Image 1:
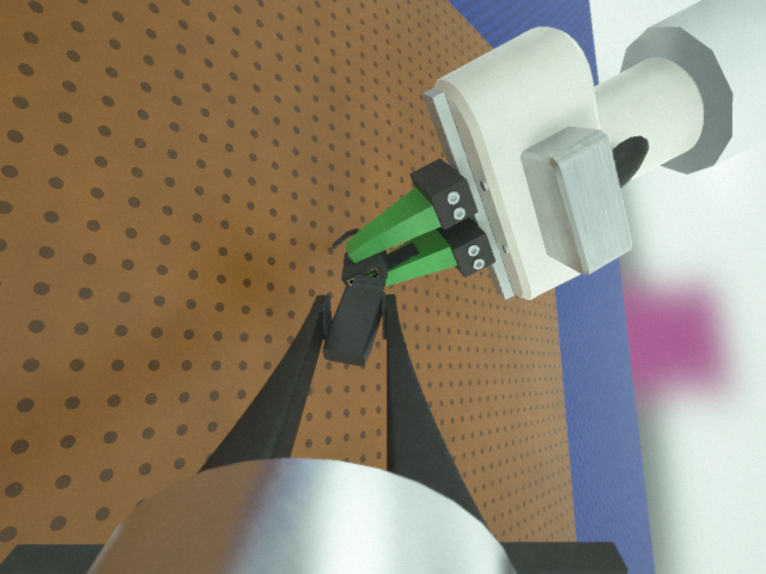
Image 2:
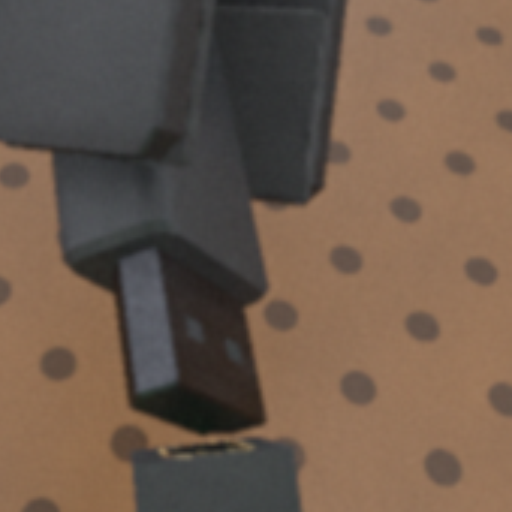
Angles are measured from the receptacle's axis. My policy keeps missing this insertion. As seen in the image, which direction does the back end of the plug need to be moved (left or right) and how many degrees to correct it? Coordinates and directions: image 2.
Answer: Right, 3 degrees
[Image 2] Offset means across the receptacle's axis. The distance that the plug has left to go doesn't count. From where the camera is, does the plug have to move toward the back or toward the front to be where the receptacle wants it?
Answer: back
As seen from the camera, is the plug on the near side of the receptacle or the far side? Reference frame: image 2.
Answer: near
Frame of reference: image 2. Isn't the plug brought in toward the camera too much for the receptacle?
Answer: Yes
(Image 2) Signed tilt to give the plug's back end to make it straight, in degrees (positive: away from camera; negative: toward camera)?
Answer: -16°
